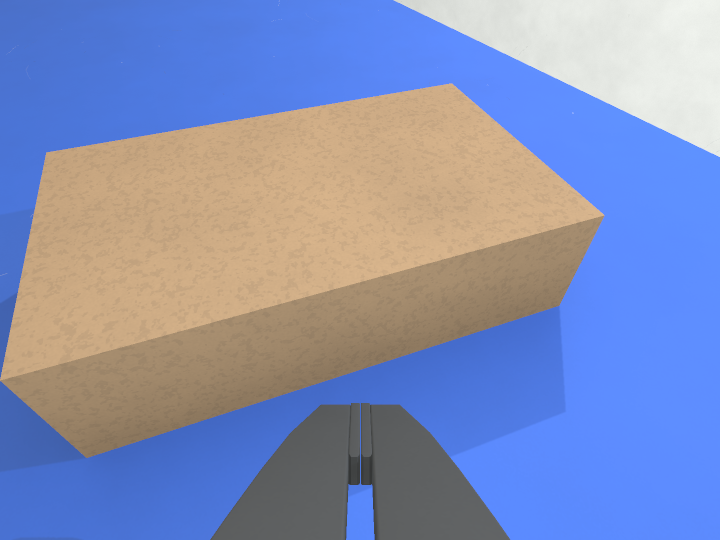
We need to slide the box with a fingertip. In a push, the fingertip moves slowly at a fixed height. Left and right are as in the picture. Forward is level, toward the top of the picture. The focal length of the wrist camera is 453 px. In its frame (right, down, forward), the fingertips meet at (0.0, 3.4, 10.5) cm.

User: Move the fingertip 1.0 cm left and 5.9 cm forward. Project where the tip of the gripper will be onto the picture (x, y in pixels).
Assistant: (328, 241)

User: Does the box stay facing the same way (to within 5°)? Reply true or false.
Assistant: true

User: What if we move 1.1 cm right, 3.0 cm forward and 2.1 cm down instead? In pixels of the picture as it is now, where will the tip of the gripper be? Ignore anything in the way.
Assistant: (395, 355)

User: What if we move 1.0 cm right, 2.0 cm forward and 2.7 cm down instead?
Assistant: (392, 393)

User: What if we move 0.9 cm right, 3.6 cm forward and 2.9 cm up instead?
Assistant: (398, 220)

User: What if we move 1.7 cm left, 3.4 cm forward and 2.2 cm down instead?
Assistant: (305, 344)
